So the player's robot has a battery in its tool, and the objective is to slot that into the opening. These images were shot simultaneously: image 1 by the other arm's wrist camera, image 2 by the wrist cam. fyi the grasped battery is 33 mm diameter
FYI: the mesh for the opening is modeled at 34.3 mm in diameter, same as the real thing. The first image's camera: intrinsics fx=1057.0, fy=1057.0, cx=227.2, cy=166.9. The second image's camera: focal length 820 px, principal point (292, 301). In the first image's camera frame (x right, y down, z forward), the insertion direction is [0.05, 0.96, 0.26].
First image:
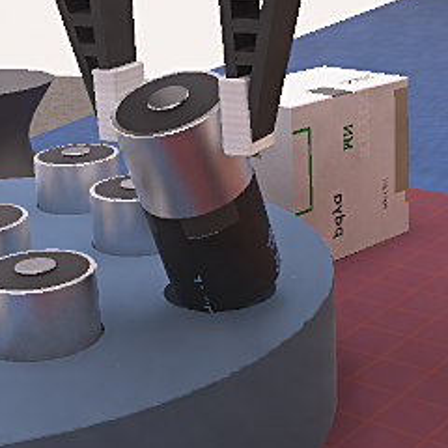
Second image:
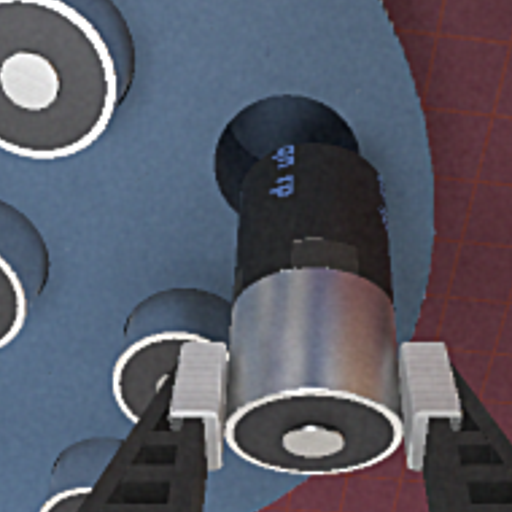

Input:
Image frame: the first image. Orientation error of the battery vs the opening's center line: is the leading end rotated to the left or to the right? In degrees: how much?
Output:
right, 12.3 degrees
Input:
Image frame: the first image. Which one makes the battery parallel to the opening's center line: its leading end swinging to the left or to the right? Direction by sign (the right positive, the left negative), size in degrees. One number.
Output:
-12.3
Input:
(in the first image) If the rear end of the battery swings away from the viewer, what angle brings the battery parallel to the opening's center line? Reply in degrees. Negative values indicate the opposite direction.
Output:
17.4
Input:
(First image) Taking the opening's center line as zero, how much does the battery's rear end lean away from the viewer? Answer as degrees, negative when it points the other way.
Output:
-17.4
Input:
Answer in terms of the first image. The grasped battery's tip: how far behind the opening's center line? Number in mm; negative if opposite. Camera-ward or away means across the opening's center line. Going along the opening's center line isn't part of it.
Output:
-6.7
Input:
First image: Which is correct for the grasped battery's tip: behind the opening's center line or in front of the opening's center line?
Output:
in front
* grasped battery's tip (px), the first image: (227, 275)
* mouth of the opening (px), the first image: (220, 289)
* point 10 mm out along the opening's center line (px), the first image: (218, 258)
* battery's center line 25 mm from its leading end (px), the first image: (204, 208)
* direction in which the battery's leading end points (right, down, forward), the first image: [0.25, 0.81, 0.53]
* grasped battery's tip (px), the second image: (312, 196)
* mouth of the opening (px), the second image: (287, 166)
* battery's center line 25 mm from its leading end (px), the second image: (312, 282)
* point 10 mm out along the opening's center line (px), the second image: (287, 184)
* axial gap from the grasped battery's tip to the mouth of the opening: 7.0 mm
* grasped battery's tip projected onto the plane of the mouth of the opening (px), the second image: (311, 183)
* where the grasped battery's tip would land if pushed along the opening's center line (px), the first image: (228, 297)
